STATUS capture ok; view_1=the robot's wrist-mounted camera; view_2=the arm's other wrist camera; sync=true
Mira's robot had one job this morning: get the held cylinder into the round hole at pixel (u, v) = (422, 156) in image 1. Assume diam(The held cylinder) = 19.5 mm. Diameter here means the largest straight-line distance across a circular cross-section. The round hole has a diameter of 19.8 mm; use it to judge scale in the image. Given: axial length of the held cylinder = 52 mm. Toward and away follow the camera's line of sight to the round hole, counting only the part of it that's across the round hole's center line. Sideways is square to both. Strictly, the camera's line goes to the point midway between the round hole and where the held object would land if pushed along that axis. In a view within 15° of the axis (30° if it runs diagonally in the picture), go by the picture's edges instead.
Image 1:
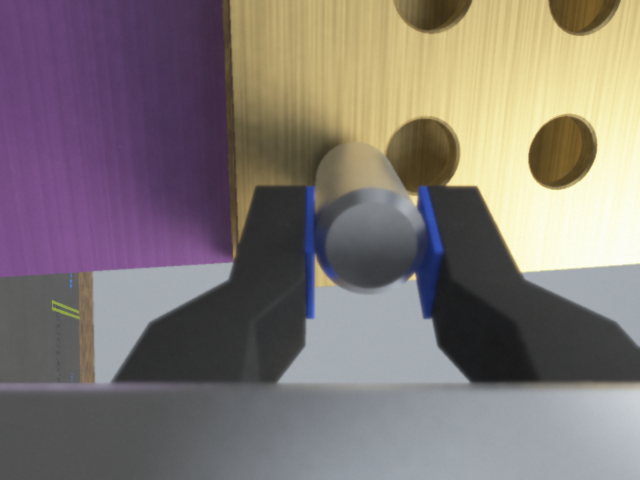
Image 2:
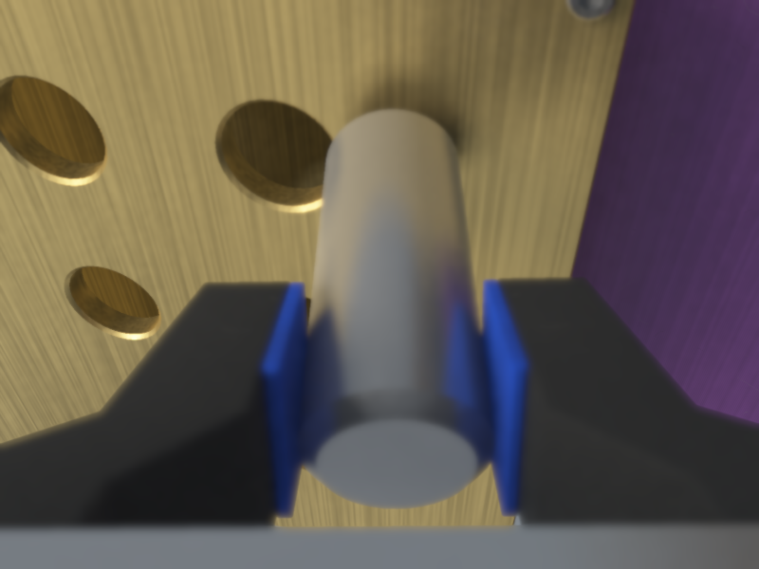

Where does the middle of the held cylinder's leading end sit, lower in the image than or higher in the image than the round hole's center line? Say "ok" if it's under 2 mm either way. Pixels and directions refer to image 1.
lower

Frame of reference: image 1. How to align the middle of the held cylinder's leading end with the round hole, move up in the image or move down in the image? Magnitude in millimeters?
4.2 mm up
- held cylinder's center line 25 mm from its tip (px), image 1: (360, 204)
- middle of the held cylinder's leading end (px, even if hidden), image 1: (354, 178)
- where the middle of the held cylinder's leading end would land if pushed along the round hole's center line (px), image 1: (350, 175)

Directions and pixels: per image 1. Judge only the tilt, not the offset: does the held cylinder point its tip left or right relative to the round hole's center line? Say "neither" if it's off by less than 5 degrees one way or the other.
right
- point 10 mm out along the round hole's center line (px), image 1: (437, 164)
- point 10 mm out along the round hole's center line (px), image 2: (257, 195)
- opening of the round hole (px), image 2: (278, 159)
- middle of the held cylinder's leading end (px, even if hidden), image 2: (392, 160)
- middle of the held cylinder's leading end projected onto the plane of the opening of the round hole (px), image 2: (396, 148)
